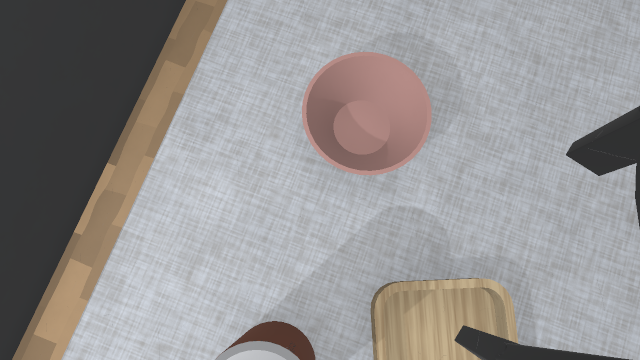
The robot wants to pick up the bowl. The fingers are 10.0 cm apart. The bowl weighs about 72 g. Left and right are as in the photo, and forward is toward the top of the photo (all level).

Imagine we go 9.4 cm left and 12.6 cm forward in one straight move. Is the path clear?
Yes
